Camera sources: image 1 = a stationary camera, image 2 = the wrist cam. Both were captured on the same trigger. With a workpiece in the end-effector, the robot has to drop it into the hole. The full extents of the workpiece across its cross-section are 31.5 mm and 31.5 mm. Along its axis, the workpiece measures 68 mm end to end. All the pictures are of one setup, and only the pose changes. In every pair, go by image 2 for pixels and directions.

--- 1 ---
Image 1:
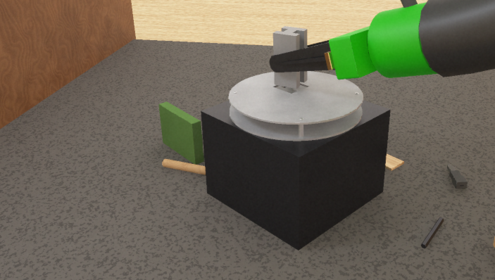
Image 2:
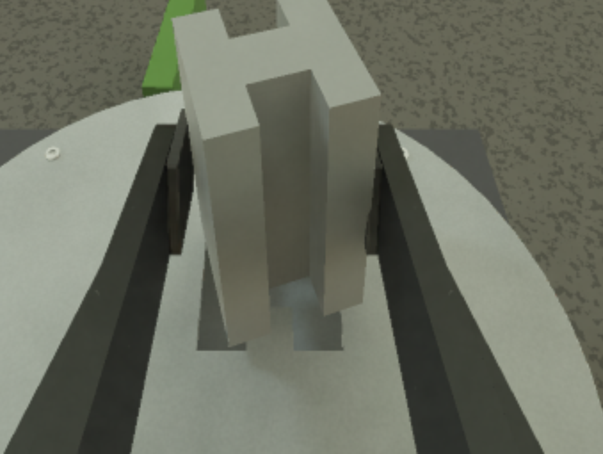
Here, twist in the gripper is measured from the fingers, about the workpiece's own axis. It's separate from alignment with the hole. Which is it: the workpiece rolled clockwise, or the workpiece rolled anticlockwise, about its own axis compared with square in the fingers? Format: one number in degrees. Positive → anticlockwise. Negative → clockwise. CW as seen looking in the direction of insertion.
17

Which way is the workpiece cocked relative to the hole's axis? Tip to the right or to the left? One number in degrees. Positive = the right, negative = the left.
1

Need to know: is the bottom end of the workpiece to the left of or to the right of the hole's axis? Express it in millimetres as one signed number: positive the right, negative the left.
2

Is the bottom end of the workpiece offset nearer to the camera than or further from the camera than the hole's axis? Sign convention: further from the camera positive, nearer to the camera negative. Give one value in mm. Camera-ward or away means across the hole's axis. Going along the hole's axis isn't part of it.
2

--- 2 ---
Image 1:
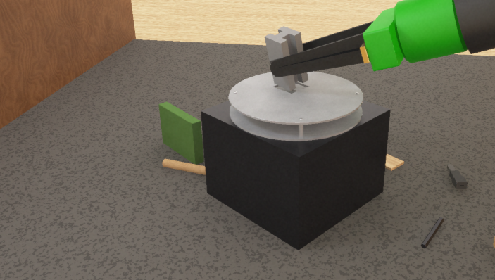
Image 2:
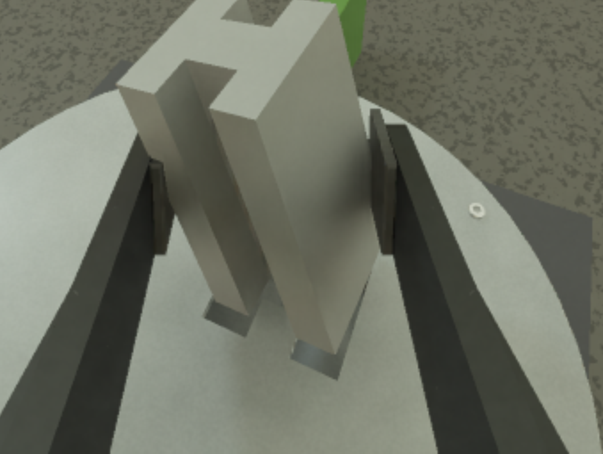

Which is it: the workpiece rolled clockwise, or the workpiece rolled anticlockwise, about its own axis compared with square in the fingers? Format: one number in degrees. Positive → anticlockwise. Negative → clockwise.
-30

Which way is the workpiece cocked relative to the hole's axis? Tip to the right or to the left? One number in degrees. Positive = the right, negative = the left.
14

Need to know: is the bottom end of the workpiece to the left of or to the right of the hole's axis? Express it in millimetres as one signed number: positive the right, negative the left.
2

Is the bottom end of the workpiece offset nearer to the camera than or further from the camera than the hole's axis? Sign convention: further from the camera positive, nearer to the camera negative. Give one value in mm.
1
